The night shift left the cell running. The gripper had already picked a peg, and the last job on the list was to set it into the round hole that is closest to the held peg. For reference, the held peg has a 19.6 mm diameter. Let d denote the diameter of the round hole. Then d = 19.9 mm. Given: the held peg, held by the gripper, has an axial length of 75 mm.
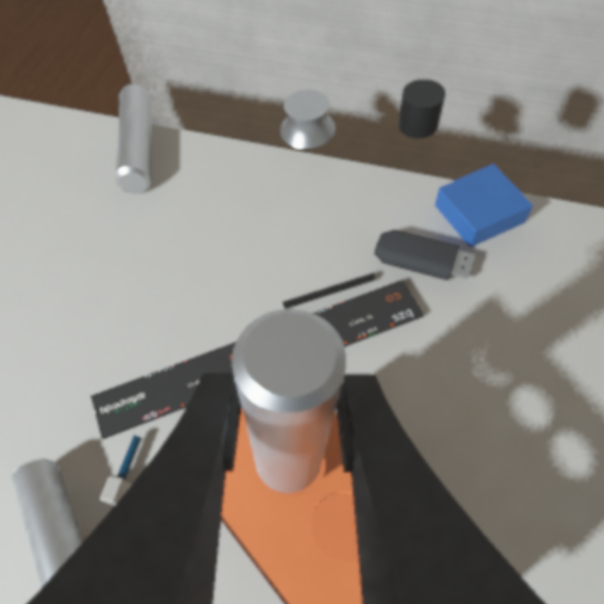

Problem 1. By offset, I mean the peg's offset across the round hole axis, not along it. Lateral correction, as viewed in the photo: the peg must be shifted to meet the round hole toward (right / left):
Right
